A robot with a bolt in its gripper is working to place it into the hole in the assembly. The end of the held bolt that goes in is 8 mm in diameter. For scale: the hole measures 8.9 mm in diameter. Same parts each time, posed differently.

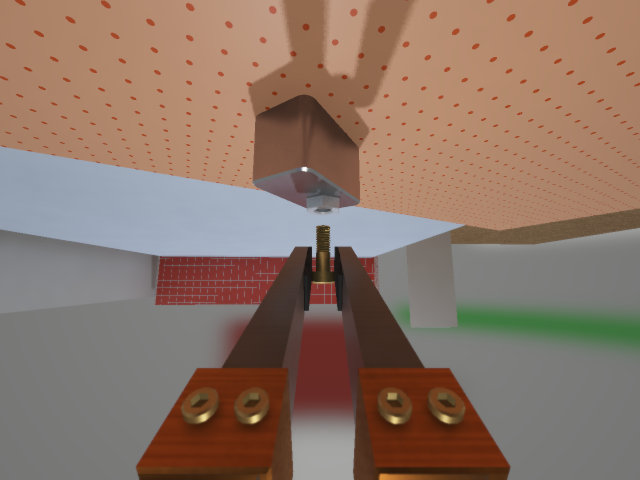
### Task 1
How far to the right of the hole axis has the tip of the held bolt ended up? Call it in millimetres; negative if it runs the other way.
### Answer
0.0
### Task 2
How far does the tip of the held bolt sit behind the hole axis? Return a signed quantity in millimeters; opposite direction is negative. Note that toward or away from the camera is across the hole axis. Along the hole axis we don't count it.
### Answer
0.0
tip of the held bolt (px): (323, 226)
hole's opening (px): (323, 211)

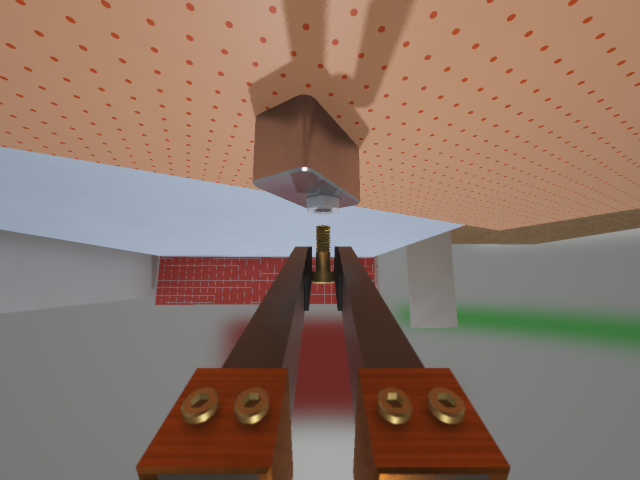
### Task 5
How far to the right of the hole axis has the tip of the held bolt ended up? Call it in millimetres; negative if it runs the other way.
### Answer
0.0
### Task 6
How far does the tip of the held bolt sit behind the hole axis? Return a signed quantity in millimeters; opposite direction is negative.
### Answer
0.0
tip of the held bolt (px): (323, 226)
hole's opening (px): (323, 211)

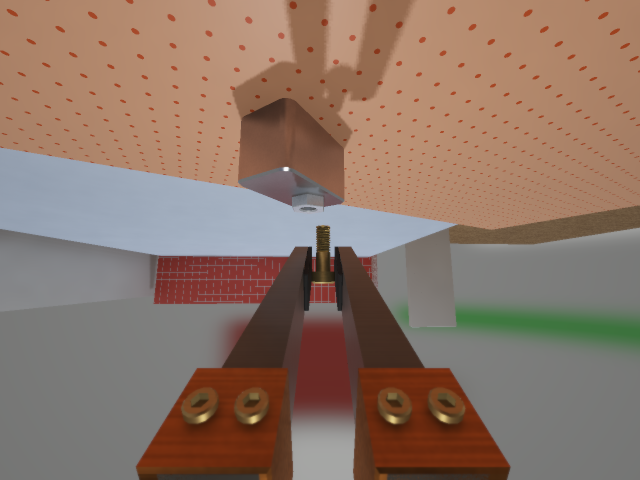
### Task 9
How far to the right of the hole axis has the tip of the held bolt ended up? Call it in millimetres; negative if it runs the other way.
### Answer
8.2
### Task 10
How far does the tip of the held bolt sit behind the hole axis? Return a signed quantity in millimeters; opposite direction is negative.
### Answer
-5.0
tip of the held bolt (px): (323, 226)
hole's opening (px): (308, 209)

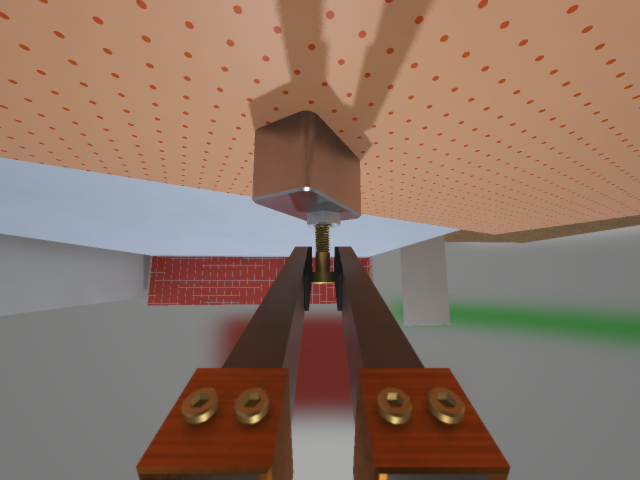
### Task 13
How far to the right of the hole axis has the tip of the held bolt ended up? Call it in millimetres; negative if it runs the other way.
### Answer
-0.9
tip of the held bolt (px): (322, 226)
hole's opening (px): (323, 225)

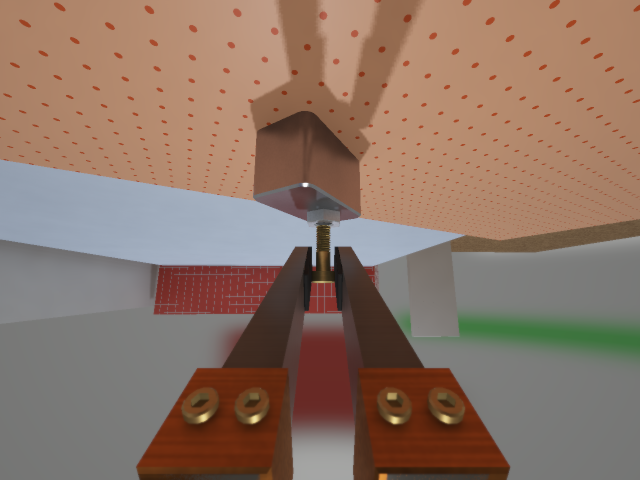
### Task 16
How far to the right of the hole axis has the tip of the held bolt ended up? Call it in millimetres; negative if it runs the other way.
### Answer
-0.2
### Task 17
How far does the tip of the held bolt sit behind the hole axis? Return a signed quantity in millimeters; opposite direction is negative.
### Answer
0.1
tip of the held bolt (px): (323, 226)
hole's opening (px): (323, 224)

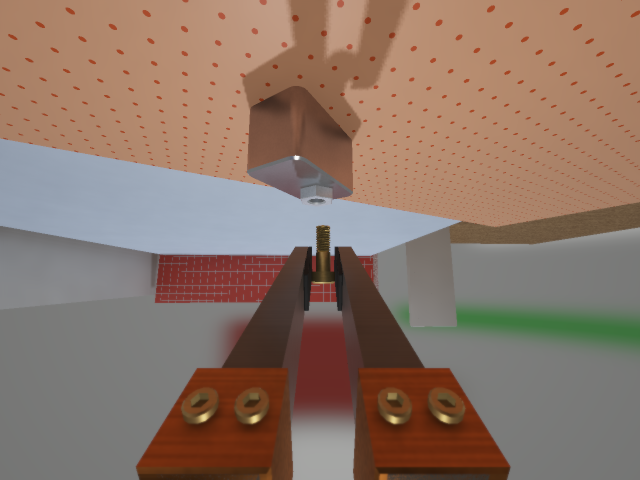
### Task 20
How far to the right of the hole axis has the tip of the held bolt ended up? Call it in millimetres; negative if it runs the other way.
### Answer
3.6
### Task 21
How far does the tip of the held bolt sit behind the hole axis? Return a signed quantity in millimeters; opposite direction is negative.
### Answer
-2.6
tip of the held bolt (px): (323, 226)
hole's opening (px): (316, 201)

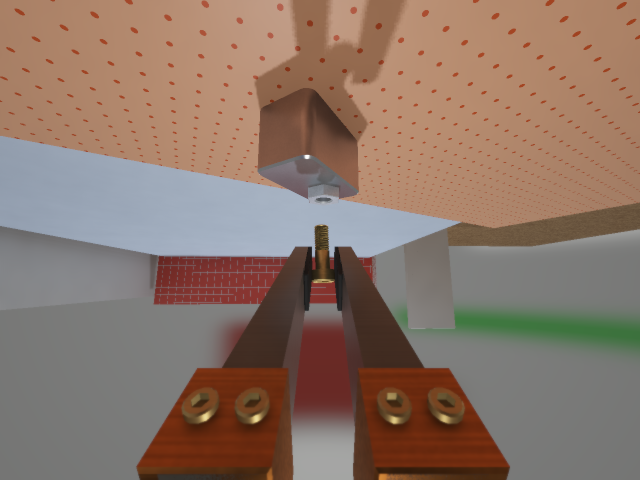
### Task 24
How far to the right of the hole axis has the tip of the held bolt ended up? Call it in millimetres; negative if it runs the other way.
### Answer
-1.3
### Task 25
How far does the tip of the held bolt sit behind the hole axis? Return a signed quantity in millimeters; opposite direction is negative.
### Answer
-3.5
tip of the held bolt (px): (321, 226)
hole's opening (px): (323, 200)

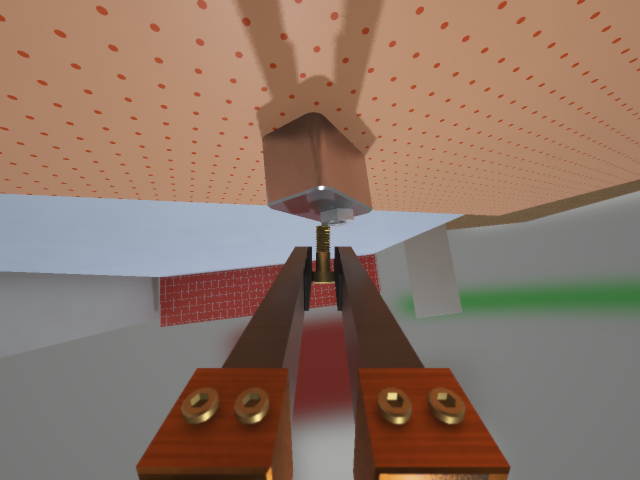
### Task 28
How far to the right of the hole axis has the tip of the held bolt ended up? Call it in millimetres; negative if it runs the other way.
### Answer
-7.9
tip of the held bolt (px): (323, 226)
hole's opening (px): (337, 223)
